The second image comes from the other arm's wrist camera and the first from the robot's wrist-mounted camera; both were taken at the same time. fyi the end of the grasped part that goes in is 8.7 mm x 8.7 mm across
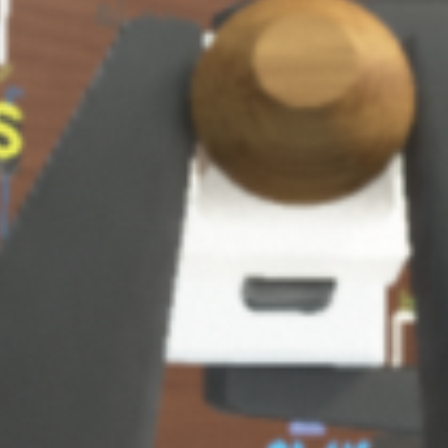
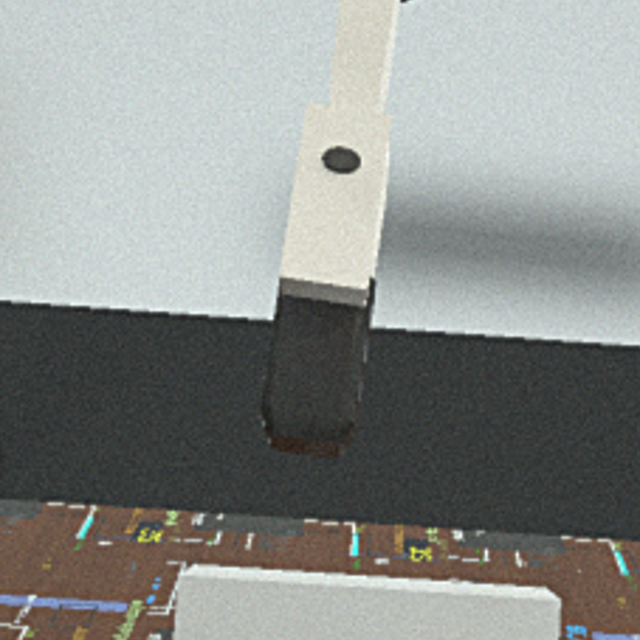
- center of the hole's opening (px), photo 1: [287, 266]
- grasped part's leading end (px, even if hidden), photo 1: [288, 257]
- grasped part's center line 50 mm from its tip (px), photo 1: [298, 148]
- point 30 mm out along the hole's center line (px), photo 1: [290, 245]
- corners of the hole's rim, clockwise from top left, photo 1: [241, 217], [335, 219], [334, 315], [239, 313]
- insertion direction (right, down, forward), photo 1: [-0.02, 0.19, 0.98]
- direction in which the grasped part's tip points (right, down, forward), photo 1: [-0.02, 0.26, 0.96]
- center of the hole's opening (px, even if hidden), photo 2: [293, 583]
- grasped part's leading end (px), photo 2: [304, 447]
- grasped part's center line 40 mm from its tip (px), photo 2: [366, 40]
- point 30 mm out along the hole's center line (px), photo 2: [315, 267]
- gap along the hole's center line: 13 mm
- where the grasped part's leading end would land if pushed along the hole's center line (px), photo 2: [294, 583]
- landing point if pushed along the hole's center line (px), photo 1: [287, 265]
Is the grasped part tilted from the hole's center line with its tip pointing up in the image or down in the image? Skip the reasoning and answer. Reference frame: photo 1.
down
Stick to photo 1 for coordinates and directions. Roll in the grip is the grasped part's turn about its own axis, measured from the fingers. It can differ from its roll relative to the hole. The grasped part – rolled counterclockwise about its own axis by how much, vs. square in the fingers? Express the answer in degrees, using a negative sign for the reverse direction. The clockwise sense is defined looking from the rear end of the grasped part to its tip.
2.0
